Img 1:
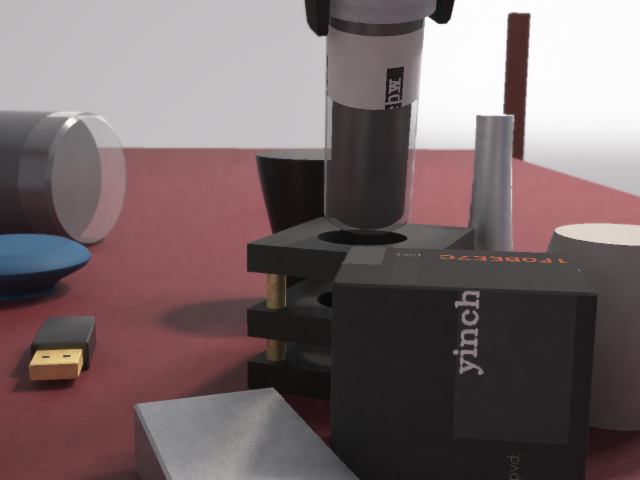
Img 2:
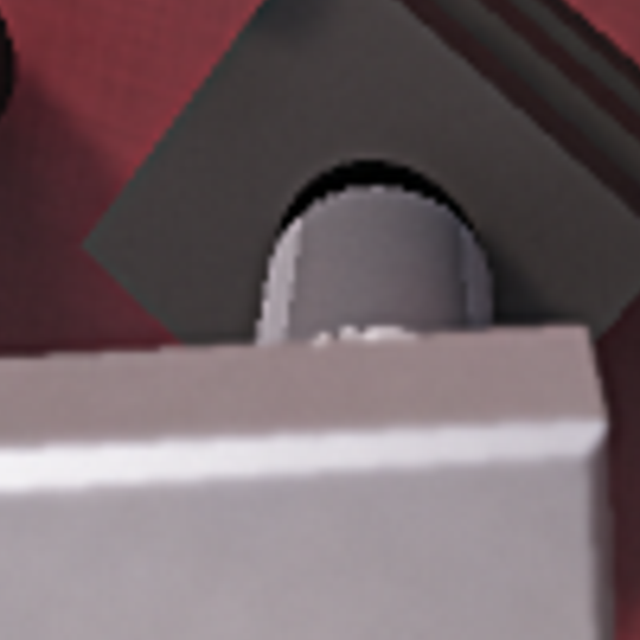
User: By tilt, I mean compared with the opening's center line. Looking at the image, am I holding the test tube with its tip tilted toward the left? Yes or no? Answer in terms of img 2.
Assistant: Yes
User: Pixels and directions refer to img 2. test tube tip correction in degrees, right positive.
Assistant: 21
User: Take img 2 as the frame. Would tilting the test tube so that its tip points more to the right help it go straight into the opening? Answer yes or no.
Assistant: yes
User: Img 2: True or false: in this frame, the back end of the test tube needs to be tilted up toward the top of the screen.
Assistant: True
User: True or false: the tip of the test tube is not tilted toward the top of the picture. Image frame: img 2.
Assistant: False
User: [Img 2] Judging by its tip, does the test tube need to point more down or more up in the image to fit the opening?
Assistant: down
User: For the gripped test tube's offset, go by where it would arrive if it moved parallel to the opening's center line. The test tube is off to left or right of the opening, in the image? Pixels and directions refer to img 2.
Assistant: Right
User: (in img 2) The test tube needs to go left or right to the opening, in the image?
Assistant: Left
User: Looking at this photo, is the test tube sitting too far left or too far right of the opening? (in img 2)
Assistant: It's sitting too far right.
